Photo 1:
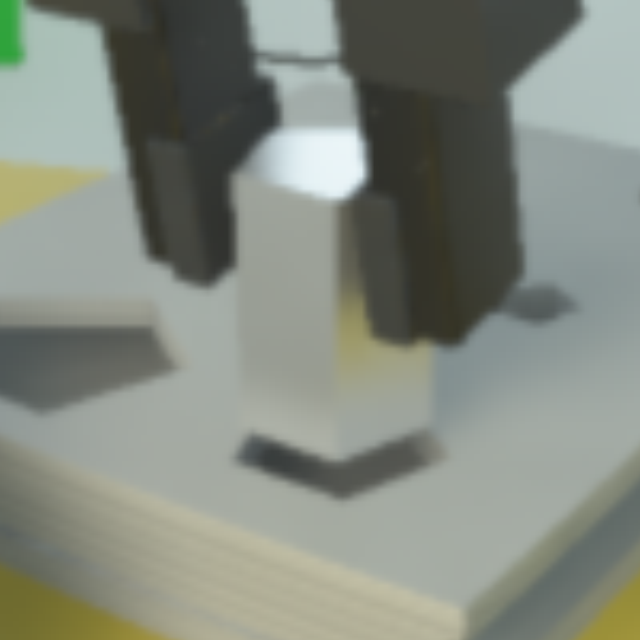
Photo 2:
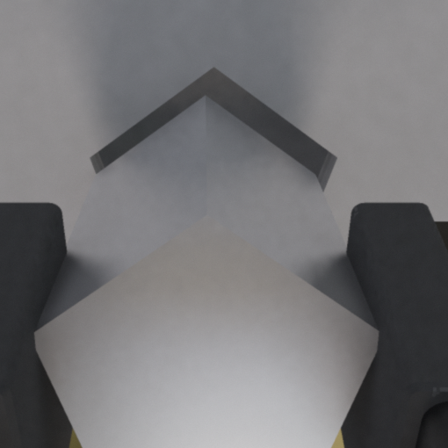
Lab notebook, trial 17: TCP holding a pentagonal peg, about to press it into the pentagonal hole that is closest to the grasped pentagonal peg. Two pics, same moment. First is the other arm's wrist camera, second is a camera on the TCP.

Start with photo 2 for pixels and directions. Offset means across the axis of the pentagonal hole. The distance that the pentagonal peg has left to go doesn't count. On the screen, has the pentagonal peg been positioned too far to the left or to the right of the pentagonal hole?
It has been positioned too far to the left.
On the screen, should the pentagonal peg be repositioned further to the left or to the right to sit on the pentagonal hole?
It should be repositioned further to the right.
